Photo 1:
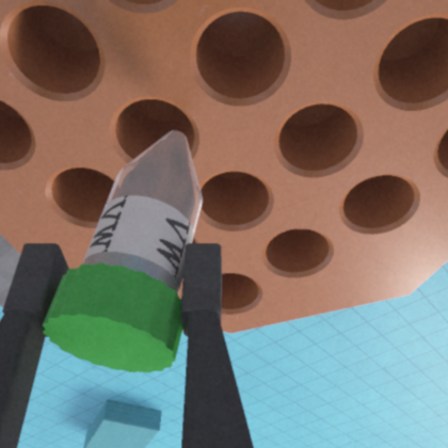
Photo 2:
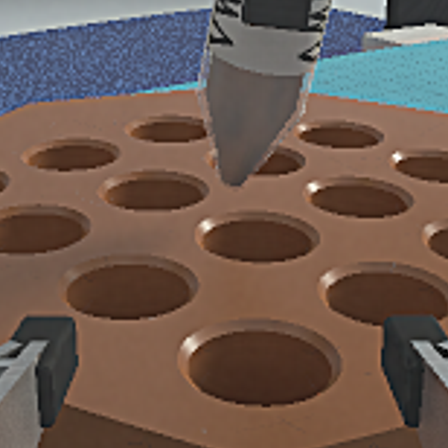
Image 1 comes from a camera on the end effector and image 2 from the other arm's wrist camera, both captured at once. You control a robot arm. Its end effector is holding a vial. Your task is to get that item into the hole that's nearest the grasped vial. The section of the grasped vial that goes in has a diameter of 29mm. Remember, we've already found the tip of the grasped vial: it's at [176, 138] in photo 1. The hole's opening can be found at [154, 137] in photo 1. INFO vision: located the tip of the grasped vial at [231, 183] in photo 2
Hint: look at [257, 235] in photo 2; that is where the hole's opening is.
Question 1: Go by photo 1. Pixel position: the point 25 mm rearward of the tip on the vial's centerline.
[160, 190]
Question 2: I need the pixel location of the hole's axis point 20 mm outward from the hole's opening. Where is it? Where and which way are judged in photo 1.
[148, 169]
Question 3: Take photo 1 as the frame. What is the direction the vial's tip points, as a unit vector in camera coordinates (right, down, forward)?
[0.16, -0.82, 0.55]
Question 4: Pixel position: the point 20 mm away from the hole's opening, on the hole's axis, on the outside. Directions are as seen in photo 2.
[260, 166]
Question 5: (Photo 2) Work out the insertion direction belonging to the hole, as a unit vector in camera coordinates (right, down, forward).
[-0.03, 0.92, 0.40]
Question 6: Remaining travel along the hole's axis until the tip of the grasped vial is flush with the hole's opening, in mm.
11.3 mm
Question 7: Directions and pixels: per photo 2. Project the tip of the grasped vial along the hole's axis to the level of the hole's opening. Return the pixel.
[230, 220]
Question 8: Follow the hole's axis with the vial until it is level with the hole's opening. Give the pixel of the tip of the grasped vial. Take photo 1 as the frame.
[179, 121]
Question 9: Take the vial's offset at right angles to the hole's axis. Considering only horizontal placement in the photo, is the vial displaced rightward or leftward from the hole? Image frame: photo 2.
It's displaced leftward.
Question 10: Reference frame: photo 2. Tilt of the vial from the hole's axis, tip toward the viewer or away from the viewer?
Away
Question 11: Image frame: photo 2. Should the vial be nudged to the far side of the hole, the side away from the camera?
No
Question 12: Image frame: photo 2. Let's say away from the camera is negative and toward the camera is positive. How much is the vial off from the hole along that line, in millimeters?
-9.6 mm
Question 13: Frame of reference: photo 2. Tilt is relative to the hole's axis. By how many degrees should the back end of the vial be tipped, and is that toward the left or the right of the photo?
10°, toward the left.
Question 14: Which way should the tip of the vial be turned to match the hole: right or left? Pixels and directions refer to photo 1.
Left
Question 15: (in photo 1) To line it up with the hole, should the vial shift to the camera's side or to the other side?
the other side
